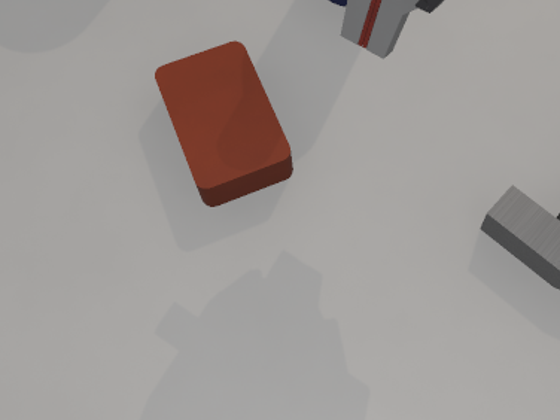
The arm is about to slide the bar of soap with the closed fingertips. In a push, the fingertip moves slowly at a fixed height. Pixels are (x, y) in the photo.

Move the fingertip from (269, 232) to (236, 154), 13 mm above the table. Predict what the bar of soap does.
It slides along with almost no turn.
